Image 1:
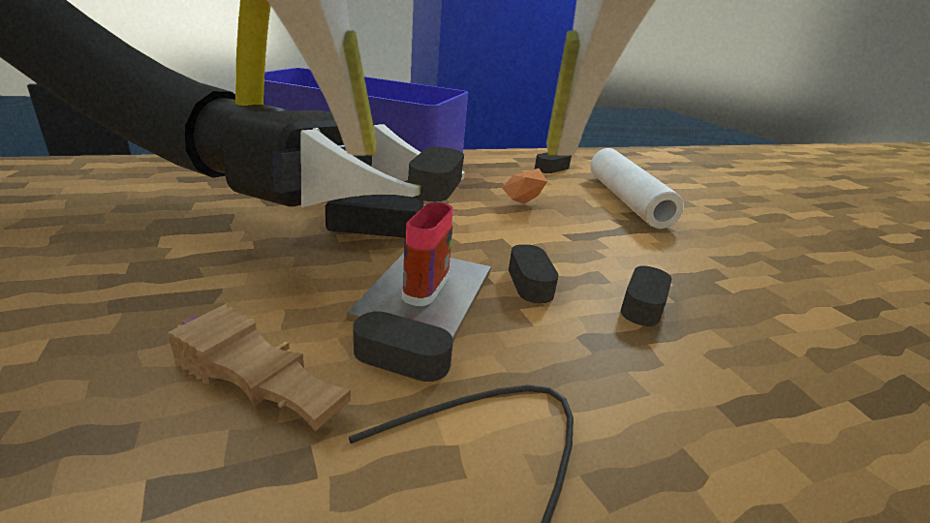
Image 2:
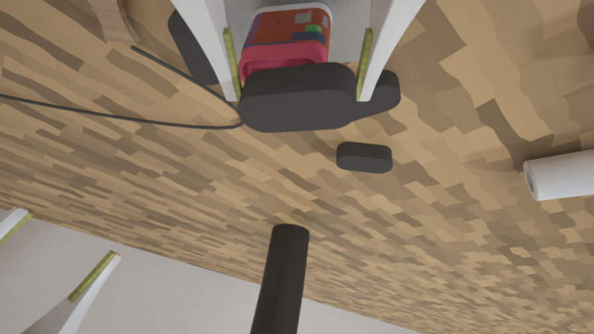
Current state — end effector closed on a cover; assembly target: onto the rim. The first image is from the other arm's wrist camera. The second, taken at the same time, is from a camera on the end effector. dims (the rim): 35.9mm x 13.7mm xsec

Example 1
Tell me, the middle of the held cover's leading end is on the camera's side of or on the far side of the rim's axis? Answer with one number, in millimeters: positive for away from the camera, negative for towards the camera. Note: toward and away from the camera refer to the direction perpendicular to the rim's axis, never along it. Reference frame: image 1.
9
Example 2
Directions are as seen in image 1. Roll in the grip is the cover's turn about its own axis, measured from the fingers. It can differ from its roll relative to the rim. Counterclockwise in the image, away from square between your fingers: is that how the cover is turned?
Yes
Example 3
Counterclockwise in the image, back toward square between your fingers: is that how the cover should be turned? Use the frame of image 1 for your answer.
No
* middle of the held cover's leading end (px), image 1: (435,186)
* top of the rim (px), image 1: (430,215)
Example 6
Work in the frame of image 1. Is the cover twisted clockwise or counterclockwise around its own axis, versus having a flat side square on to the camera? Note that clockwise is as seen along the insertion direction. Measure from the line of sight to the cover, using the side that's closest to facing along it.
clockwise
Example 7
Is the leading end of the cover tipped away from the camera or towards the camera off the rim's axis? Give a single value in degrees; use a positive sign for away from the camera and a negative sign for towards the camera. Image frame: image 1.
0.6
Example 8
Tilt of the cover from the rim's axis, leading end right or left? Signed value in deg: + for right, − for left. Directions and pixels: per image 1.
-2.3
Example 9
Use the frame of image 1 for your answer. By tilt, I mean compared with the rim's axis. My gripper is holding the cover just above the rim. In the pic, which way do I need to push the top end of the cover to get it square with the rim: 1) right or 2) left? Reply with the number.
2
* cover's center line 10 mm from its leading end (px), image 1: (437,165)
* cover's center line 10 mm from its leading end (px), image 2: (296,106)
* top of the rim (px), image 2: (280,72)
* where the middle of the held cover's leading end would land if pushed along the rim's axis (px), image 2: (302,67)
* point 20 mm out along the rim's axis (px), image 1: (433,173)
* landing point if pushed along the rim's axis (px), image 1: (433,208)
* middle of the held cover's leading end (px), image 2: (299,86)
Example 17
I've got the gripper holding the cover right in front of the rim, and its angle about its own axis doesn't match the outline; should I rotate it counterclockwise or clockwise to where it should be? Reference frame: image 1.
Rotate it 4.2° clockwise.
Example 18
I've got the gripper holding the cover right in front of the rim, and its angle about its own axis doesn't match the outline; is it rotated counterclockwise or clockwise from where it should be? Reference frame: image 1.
It's rotated 4.2° counterclockwise from where it should be.
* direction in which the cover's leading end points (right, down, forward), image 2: [0.11, -0.85, 0.52]
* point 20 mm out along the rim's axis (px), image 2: (272,108)
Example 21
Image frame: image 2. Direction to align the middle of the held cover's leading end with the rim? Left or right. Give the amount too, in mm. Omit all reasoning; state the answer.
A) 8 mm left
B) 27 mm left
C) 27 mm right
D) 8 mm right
A
